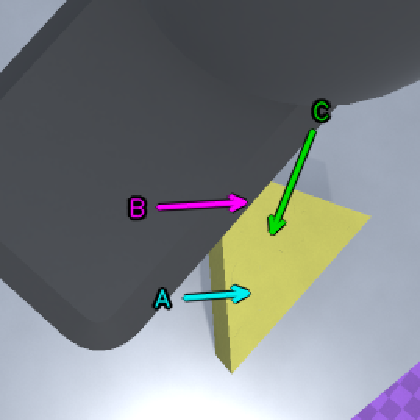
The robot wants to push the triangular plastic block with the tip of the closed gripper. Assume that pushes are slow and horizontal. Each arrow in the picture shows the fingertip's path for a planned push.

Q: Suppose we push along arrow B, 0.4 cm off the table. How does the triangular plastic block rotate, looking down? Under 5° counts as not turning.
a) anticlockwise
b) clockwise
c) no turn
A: b
